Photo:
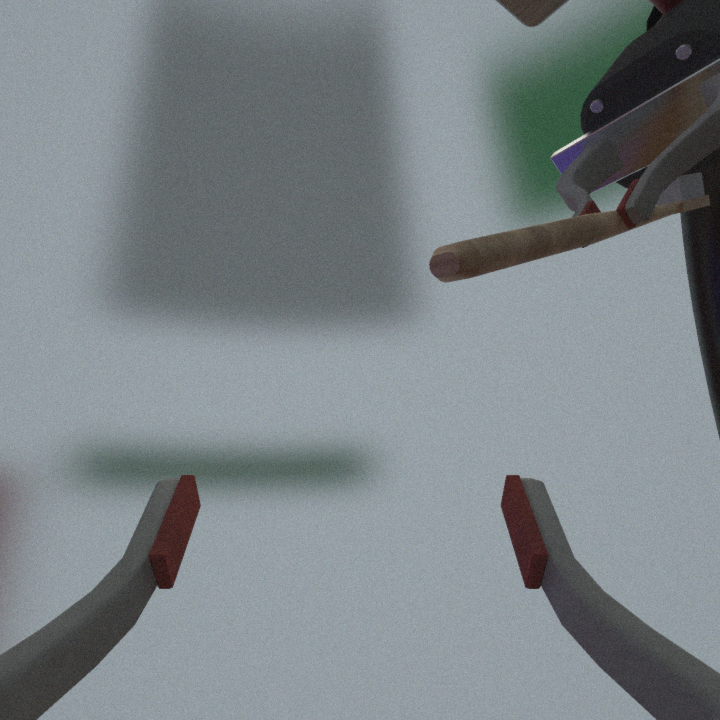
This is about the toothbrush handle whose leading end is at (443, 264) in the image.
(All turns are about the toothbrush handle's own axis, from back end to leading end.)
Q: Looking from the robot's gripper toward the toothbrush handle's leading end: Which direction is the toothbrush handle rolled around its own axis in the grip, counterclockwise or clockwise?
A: counterclockwise
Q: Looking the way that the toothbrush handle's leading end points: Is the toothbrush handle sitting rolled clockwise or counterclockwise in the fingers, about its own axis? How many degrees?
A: 10° counterclockwise
